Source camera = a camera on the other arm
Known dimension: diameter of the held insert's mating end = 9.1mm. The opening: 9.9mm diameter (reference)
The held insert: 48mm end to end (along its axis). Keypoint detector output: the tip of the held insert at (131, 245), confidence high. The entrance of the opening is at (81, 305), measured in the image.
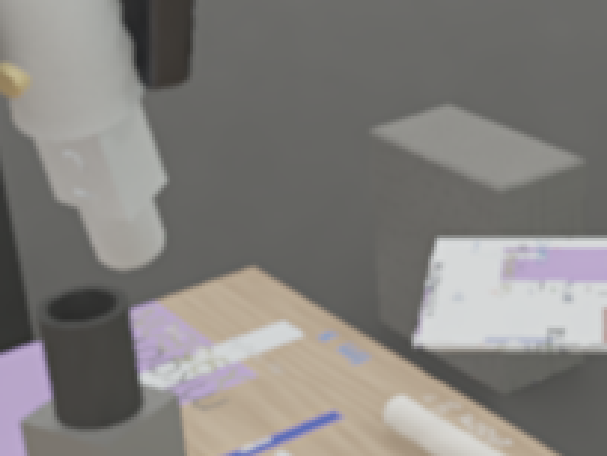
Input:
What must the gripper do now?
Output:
Tilt the held insert's upper end 9° to the right and 17° away from the viewer, pivoting on its bottom. Shift the held insert 7.7 mm to the left and 7.2 mm away from the viewer. Then push it straight in.
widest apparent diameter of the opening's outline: 73 px
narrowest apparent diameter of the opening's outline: 31 px
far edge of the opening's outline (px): (79, 290)
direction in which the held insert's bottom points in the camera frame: [0.16, 0.65, 0.75]
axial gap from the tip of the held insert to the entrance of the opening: 10.9 mm
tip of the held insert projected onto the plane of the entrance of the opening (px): (142, 320)
